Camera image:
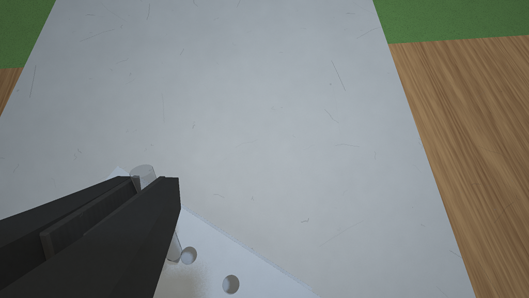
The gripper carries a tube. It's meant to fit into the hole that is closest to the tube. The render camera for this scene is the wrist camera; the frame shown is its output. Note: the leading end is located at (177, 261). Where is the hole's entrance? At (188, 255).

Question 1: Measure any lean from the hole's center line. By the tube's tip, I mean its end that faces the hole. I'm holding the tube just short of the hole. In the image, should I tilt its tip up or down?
Up
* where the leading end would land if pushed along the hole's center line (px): (183, 259)
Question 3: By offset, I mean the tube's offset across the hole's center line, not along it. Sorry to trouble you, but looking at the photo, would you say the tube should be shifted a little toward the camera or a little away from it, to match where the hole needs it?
toward
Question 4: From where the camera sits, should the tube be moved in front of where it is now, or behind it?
in front
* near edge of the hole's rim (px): (196, 253)
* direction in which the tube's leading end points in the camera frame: [-0.01, 0.84, 0.55]
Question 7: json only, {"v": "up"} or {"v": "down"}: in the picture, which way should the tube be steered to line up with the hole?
{"v": "up"}
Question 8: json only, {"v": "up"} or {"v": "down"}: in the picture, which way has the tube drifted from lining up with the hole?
{"v": "down"}
